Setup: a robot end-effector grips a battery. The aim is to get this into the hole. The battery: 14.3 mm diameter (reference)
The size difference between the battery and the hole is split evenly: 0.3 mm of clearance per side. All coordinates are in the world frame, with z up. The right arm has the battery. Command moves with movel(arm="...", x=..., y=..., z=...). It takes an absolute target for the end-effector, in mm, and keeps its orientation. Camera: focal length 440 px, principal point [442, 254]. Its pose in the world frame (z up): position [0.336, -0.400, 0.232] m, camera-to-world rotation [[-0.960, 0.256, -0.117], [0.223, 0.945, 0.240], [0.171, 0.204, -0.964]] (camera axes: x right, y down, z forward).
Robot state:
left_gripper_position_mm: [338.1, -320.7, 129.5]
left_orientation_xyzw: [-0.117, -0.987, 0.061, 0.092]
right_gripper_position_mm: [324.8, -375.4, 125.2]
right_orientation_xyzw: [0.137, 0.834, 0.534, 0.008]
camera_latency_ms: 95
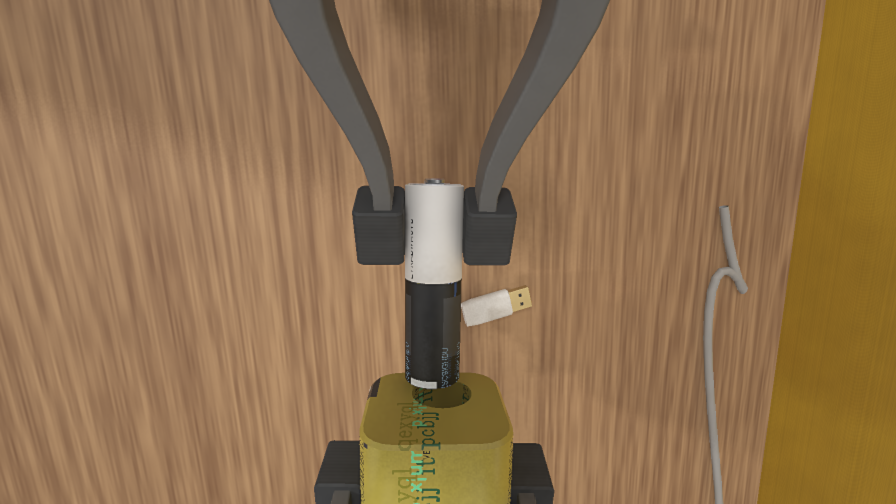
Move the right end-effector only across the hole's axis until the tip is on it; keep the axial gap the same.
movel(arm="right", x=323.4, y=-375.2, z=132.2)
